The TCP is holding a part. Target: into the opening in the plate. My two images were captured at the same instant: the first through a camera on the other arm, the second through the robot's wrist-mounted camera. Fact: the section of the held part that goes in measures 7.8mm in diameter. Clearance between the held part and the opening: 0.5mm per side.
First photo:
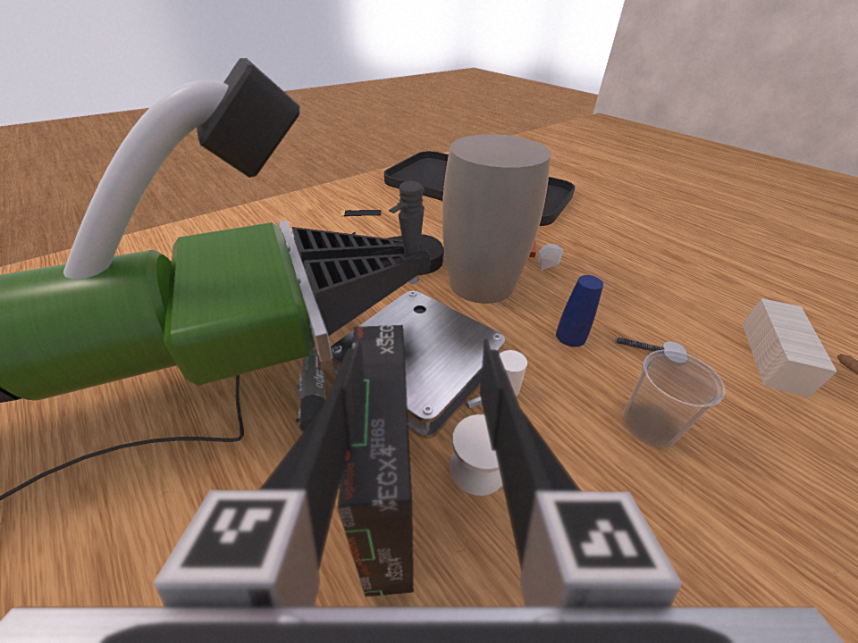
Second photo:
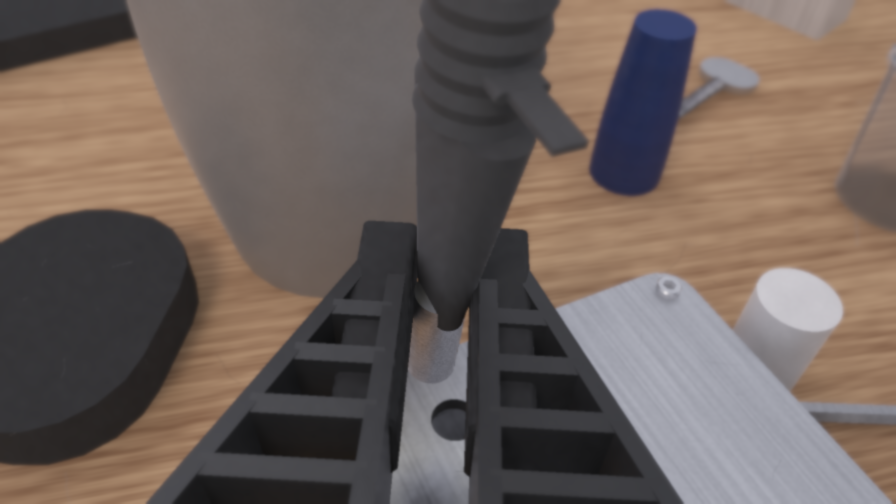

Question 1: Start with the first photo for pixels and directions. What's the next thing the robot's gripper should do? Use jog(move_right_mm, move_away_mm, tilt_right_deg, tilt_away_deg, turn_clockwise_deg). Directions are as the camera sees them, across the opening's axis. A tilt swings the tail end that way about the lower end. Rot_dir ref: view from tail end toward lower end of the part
jog(4.7, -3.1, 1, 5, 0)
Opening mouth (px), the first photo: [419, 309]
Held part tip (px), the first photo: [412, 280]
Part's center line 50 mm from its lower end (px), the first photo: [411, 213]
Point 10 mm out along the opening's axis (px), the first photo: [419, 298]
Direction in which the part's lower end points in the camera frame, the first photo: [-0.01, 0.69, 0.73]
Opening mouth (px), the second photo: [454, 419]
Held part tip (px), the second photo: [430, 363]
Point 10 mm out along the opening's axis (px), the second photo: [457, 389]
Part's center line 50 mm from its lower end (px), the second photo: [471, 111]
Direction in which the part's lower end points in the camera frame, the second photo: [-0.11, 0.65, 0.75]
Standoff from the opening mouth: 22.1 mm
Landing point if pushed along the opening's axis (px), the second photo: [428, 433]
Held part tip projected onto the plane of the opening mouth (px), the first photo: [413, 306]
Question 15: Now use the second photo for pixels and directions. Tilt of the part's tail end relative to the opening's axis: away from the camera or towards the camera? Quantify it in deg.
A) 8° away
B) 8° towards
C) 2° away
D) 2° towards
D
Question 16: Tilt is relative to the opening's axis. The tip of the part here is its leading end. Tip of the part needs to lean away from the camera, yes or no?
No
